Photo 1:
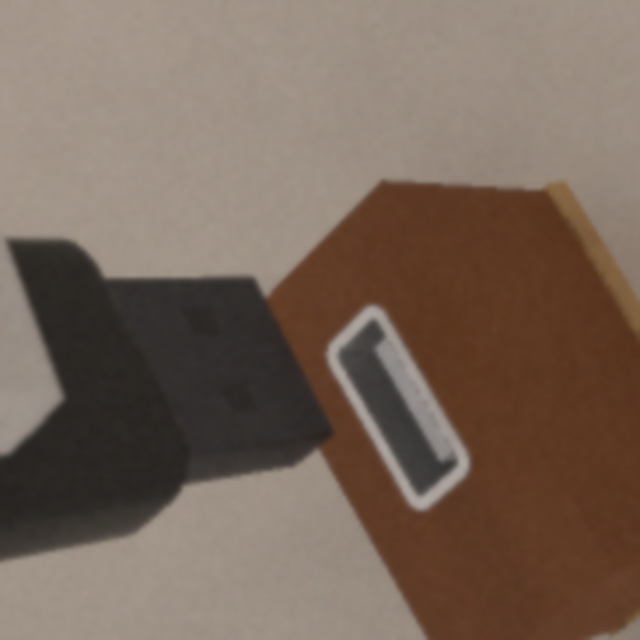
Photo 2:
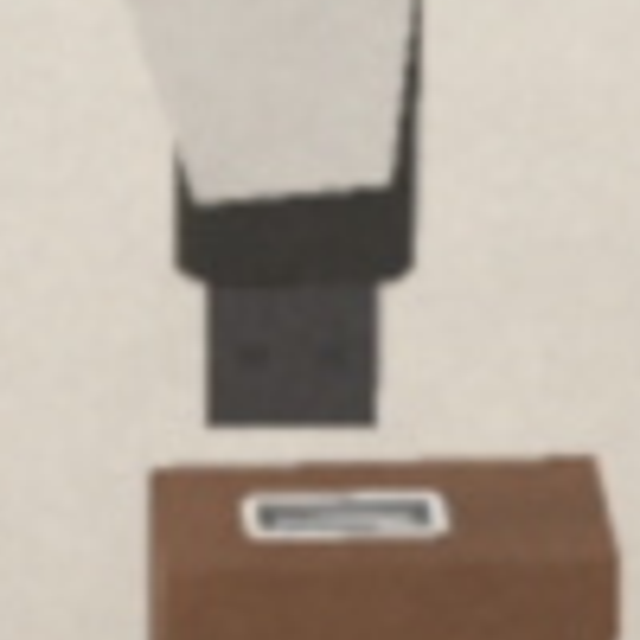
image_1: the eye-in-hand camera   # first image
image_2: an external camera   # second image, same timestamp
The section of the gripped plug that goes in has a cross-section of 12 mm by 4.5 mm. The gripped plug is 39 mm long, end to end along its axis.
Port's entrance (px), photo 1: (397, 407)
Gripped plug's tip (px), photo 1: (276, 371)
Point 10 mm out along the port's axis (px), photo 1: (277, 423)
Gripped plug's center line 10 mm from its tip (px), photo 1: (133, 384)
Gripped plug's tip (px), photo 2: (291, 417)
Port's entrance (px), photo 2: (344, 515)
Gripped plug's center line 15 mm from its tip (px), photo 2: (294, 221)
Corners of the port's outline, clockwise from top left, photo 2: (254, 503), (428, 498), (435, 528), (259, 533)
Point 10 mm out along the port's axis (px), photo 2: (347, 387)
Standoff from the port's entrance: 7.8 mm
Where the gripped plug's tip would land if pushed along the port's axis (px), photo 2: (289, 518)
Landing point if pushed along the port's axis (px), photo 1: (369, 362)
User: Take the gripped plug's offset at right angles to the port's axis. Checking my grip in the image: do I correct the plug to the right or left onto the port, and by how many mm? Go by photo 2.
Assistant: Right, 3.9 mm
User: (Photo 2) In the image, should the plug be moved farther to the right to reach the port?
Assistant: Yes
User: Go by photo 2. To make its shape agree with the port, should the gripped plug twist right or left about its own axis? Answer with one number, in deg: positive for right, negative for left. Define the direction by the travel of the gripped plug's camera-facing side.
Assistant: 3.0
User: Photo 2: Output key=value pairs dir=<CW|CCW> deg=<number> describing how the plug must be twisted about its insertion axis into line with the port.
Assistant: dir=CCW deg=3.0
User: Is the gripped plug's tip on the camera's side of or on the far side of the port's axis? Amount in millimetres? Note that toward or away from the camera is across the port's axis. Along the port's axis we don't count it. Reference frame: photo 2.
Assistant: Camera's side, 0.5 mm
